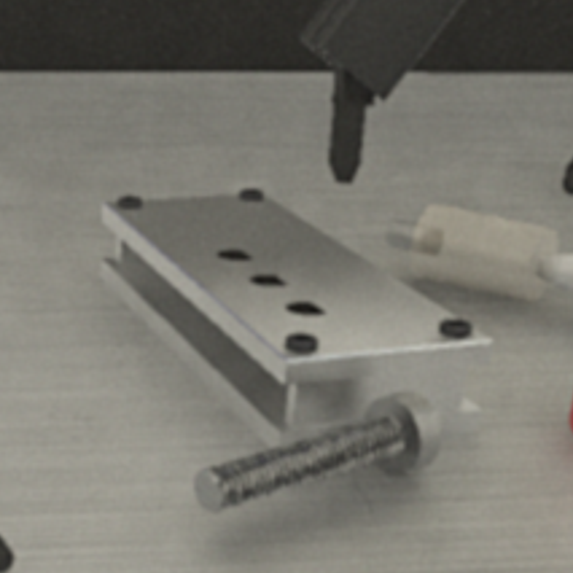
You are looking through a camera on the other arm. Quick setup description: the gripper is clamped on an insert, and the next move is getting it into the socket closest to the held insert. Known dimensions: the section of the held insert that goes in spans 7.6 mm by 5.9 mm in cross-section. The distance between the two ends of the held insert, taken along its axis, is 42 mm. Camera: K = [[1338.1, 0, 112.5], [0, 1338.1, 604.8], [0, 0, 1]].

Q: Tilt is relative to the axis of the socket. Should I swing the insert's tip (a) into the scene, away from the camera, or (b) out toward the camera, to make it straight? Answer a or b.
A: a
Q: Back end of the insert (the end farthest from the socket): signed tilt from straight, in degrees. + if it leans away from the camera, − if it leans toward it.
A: 7°
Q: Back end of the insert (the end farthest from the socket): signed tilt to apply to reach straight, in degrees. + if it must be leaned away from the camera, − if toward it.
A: -7°
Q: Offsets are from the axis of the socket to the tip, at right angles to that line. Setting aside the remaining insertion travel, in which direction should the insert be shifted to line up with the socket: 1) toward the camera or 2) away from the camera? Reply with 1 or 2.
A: 1
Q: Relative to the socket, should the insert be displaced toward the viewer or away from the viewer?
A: Toward the viewer
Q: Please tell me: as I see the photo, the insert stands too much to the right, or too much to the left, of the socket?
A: Too much to the right
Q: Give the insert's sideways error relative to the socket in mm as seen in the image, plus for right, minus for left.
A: +4.9 mm
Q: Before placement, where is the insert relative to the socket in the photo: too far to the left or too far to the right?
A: It's too far to the right.
